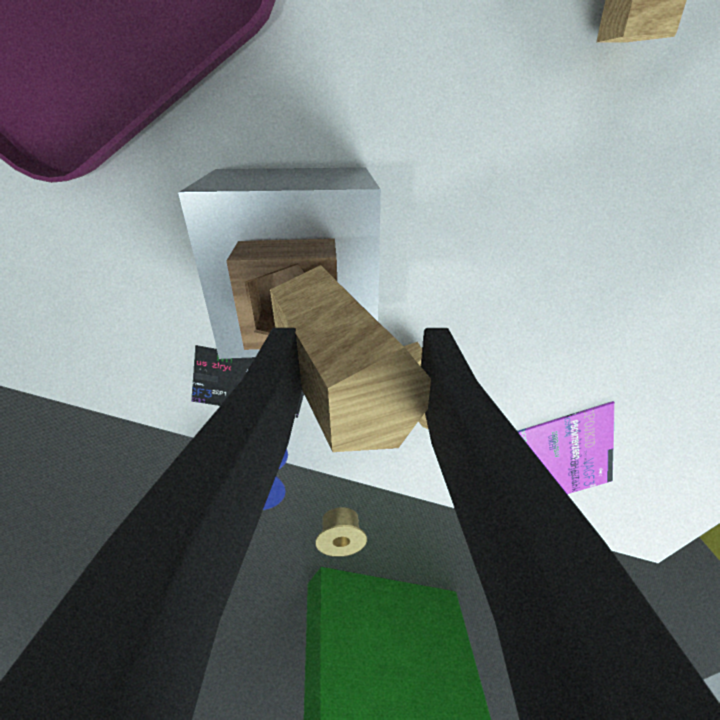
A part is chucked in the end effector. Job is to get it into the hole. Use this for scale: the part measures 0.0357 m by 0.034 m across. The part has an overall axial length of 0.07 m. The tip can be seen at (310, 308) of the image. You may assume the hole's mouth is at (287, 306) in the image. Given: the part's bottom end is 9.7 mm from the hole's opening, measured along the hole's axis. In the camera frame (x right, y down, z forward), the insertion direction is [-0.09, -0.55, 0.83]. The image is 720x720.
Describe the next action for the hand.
Tilt the part's back end 17° to the left and 5° further from the camera, pivoting on its tip. Shift the part 9.5 mm to the left and 4.9 mm further from the camera. Then guide it straight in.

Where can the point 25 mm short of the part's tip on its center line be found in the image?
(329, 335)

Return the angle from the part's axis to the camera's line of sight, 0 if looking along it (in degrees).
28

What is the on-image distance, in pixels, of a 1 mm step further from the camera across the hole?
2.1

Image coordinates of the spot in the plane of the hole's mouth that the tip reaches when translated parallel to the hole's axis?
(310, 299)

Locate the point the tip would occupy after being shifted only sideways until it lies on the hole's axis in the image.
(285, 316)
